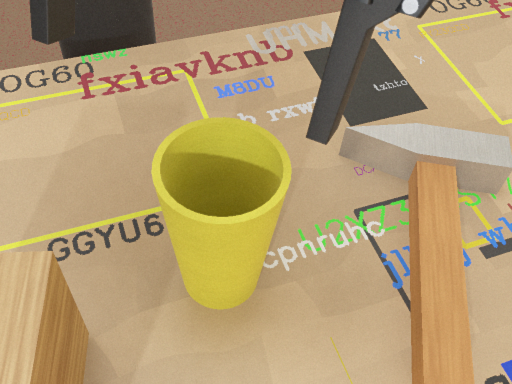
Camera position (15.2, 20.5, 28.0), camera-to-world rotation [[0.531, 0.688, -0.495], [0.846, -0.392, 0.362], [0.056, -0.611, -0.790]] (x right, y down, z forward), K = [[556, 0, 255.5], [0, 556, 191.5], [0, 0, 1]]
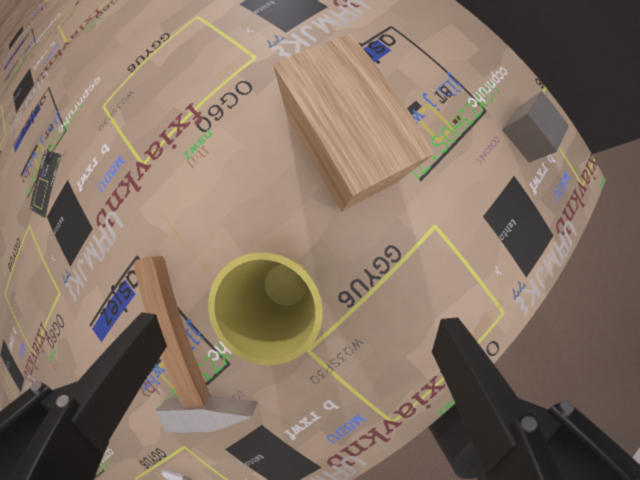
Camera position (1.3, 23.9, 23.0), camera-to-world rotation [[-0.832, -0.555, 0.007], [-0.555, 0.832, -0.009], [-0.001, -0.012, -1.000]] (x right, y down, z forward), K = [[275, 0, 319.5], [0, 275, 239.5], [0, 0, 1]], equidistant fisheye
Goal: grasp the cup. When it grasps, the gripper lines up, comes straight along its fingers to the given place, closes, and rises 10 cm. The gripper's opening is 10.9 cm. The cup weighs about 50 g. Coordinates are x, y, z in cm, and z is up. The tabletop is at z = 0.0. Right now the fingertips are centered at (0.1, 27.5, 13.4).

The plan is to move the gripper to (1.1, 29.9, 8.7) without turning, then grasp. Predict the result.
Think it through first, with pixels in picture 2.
Open fingertips: (174, 328) and (362, 337)
Their height above the table: 8.7 cm
Way in: clear.
The fingers overlap it by 1.2 cm from their tips.
Width at the pads: 5.5 cm
Once gripped, the pads press on it about 15° from head-on.
Weight: about 50 g
Center of mass: (277, 294)
The pads can hold that.
Answer: It's held firmly, and lifts cleanly.

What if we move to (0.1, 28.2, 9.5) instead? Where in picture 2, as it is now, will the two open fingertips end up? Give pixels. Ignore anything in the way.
(194, 320) and (397, 324)

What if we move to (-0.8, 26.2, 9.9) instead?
(222, 303) and (435, 302)
